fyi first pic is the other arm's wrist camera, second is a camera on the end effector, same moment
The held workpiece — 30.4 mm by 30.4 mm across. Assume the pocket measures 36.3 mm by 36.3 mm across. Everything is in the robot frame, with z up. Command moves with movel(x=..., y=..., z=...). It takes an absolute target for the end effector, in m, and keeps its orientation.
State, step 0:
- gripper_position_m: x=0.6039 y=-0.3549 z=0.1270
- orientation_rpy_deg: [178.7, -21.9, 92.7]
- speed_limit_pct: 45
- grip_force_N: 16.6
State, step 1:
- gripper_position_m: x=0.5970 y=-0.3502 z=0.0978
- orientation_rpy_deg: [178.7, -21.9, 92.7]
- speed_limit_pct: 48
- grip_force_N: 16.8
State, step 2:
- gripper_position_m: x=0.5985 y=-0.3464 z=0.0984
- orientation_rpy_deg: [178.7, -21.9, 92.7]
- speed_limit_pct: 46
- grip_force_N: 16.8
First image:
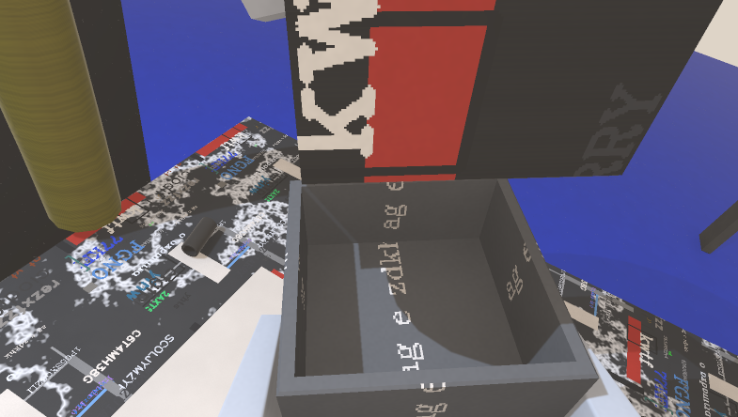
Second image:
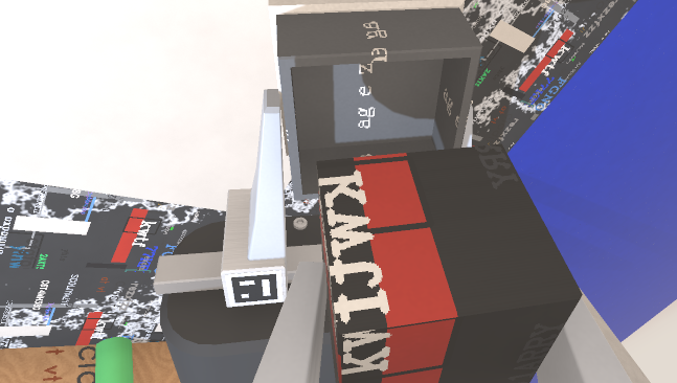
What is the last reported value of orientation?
[178.7, -21.9, 92.7]

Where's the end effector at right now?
x=0.5985 y=-0.3464 z=0.0984

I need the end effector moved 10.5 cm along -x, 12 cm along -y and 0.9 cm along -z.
movel(x=0.4935, y=-0.4664, z=0.0894)
